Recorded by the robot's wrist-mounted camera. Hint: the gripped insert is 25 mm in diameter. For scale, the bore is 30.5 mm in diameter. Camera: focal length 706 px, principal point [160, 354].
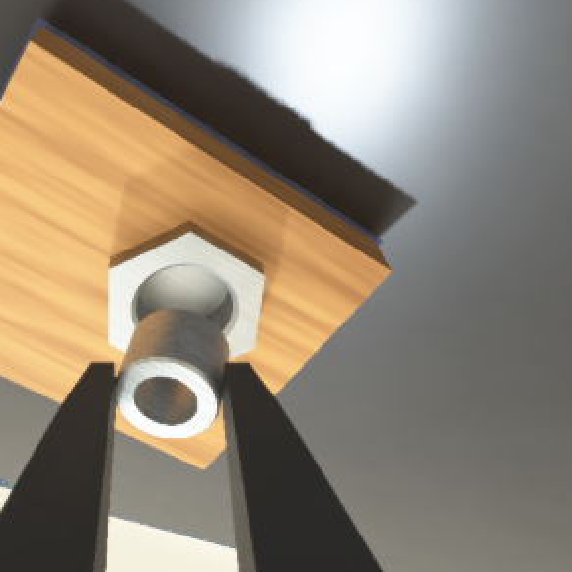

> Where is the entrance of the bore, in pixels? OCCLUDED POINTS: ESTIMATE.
[184, 311]

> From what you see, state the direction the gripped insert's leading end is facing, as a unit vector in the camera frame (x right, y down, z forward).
[0.19, -0.61, 0.77]

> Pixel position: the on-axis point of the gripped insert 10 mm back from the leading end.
[172, 375]

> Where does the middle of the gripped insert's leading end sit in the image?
[179, 349]

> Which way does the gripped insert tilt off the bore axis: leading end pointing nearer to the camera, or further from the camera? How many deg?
2° nearer

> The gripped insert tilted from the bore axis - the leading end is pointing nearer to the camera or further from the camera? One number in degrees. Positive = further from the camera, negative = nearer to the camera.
-2

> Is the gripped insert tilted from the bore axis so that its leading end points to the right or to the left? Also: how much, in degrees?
11° right

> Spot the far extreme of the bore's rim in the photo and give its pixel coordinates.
[186, 350]

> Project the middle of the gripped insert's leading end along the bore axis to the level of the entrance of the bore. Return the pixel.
[176, 265]

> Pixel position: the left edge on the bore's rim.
[136, 313]

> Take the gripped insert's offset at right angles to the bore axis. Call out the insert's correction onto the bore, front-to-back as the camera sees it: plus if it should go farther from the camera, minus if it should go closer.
+16.4 mm

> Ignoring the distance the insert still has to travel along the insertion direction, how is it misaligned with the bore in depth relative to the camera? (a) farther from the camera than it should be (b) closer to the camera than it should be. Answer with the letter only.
b

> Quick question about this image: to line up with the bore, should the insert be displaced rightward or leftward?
It should be displaced rightward.

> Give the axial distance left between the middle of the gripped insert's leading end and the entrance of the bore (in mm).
43.3

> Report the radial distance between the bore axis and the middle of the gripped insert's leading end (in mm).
16.5
